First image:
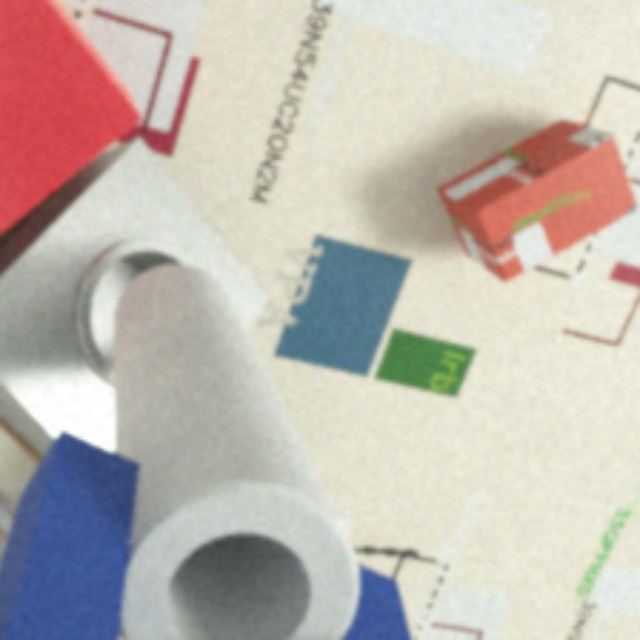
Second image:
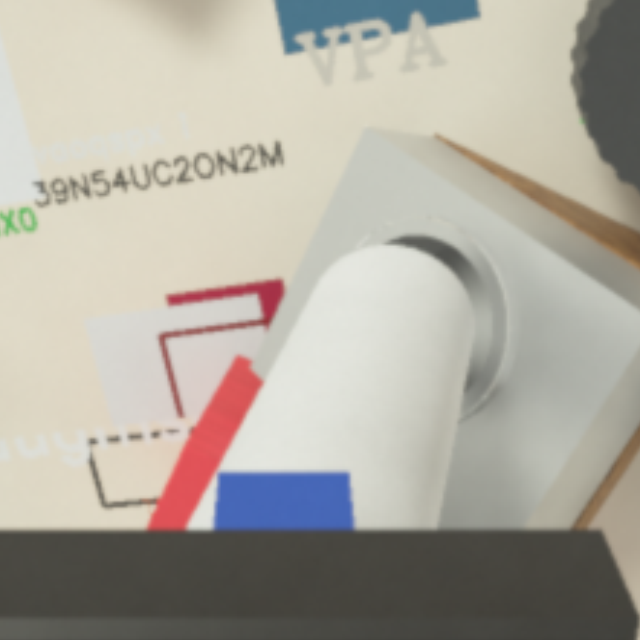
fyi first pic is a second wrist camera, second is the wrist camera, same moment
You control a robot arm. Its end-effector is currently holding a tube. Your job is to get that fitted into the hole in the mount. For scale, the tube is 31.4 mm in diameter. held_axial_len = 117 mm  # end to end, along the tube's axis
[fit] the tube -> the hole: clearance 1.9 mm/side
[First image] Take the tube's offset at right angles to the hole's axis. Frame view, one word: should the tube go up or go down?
up

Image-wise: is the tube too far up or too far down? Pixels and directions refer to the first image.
Too far down

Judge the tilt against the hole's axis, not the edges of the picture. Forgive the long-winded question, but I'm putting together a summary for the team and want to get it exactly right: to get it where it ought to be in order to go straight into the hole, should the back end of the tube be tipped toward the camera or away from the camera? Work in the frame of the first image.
Away

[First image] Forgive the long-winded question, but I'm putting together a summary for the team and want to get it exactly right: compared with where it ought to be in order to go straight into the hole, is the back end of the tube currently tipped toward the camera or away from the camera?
Toward

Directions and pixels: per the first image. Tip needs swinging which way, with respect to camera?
Toward the camera.

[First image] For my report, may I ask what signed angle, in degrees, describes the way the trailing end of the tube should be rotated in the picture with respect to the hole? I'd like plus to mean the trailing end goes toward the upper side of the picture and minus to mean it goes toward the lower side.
+17.1°
